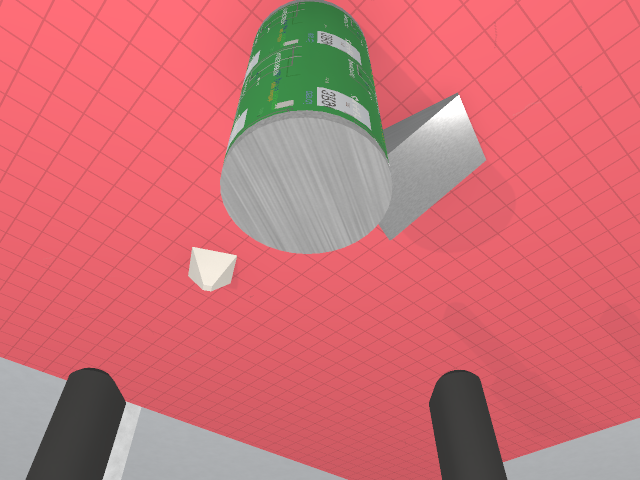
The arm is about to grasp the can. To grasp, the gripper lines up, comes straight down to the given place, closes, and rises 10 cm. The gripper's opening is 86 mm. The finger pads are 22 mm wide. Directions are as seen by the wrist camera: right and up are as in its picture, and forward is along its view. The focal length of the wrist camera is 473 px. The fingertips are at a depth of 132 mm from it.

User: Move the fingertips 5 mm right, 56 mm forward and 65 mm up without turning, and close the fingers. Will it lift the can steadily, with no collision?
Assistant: Yes

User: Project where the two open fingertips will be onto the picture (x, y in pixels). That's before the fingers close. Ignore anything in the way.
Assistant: (192, 177) and (409, 179)

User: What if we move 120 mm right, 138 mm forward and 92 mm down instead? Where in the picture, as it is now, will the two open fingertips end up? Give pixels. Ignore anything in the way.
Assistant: (434, 471) and (584, 472)

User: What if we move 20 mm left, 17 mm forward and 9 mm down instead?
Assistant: (81, 398) and (356, 400)

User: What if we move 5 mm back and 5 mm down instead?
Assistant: (114, 411) and (435, 413)

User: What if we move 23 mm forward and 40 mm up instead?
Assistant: (151, 242) and (415, 245)

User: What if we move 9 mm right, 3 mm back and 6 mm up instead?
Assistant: (151, 368) and (468, 370)

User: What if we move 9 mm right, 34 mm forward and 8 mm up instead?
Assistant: (189, 333) and (435, 335)
